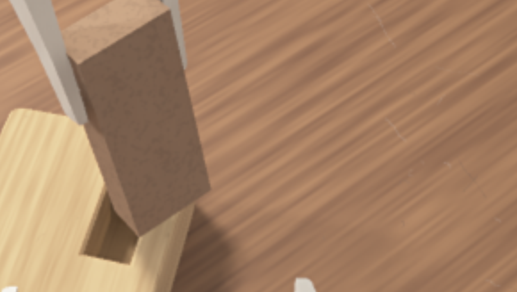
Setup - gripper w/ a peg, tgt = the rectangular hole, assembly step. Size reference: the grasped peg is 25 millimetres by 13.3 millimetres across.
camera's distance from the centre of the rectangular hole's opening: 24.5 cm
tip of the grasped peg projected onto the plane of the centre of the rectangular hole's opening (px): [162, 219]
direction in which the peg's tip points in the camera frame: [0.23, 0.61, 0.76]
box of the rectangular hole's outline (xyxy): [82, 183, 153, 263]
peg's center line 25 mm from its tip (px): [144, 140]
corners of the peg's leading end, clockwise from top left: [114, 210], [184, 165], [211, 190], [139, 237]
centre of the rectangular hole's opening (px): [118, 222]
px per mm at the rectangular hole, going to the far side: 2.8
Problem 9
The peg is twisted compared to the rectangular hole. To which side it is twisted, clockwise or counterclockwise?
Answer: Clockwise
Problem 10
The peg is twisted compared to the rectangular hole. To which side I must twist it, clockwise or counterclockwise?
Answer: Counterclockwise
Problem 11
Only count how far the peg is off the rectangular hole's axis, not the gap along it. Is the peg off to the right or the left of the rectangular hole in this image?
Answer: The right
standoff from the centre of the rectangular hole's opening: 9 mm
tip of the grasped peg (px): [162, 200]
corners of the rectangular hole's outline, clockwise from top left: [107, 183], [153, 192], [130, 263], [82, 253]
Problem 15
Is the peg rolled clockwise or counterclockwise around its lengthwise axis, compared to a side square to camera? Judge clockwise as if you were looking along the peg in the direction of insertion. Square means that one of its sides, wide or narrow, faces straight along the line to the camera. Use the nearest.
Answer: counterclockwise
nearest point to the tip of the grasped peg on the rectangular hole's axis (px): [117, 203]
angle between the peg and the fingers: 13°
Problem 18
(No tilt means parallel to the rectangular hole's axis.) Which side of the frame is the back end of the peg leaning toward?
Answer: Left
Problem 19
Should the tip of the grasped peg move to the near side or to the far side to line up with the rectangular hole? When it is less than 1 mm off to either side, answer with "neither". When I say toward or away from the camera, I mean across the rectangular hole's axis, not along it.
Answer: neither
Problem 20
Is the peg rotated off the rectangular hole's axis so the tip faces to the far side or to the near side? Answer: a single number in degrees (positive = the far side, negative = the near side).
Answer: -5
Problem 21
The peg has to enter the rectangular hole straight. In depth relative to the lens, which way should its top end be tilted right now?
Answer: Toward the lens
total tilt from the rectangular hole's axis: 12°
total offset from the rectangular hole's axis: 13 mm
